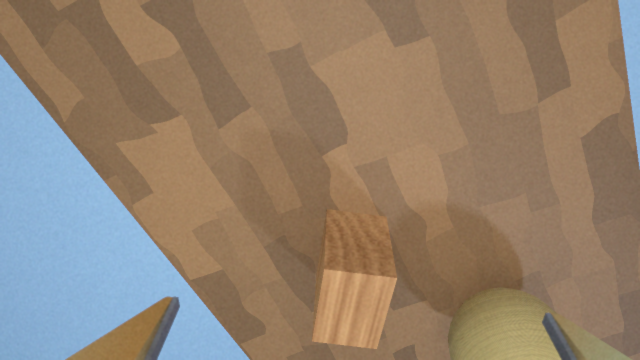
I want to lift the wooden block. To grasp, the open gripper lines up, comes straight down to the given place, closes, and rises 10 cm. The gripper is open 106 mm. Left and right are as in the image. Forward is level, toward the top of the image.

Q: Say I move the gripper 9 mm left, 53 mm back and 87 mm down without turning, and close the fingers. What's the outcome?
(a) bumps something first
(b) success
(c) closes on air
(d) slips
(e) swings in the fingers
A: b

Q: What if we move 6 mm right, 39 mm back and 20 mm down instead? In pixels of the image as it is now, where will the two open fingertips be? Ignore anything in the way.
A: (228, 336) and (509, 349)
